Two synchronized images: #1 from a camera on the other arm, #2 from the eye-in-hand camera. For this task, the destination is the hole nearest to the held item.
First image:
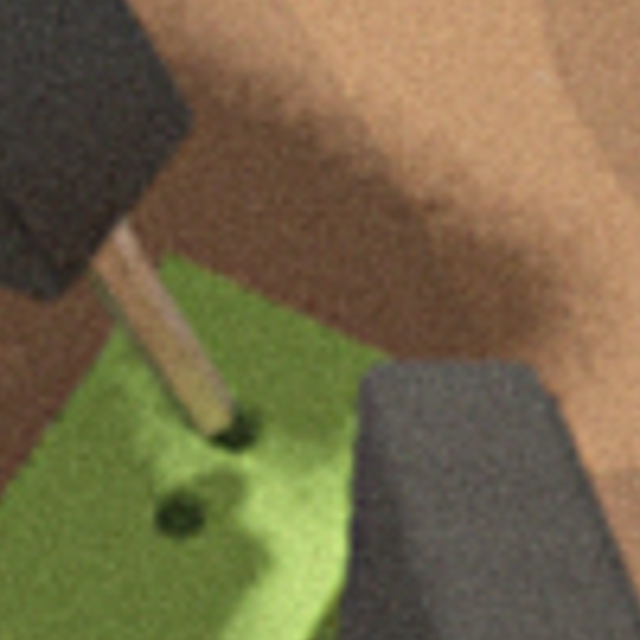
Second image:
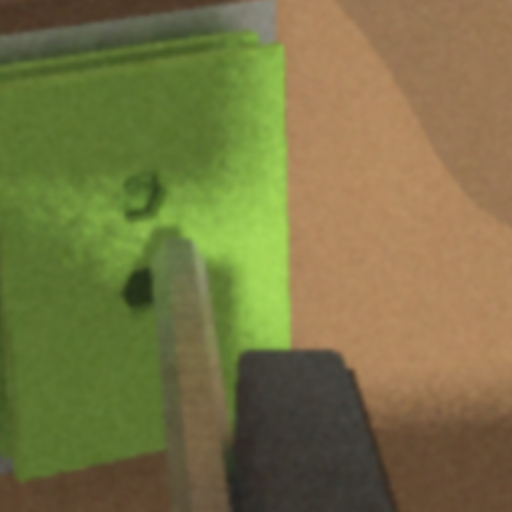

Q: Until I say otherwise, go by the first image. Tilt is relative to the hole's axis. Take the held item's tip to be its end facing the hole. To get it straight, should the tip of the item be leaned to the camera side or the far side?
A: Lean it 11° to the far side.
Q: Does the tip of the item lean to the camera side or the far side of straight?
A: It leans to the camera side, by 11°.
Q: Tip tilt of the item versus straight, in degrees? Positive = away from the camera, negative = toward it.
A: -11°
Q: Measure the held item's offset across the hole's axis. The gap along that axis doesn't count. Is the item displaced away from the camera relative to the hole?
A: No
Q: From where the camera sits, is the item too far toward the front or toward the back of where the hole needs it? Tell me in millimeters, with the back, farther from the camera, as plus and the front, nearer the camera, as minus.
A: -2.8 mm
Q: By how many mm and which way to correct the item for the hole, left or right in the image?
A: 1.9 mm right
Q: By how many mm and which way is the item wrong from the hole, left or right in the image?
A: 1.9 mm left
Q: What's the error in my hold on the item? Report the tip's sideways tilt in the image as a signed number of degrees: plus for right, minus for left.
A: 17°
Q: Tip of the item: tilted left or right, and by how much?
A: Right by 17°
